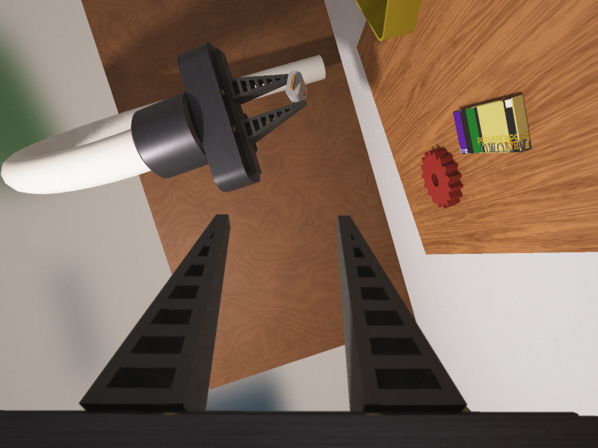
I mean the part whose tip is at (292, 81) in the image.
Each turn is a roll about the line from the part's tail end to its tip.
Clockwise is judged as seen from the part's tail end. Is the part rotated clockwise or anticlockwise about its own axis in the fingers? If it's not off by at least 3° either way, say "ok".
anticlockwise
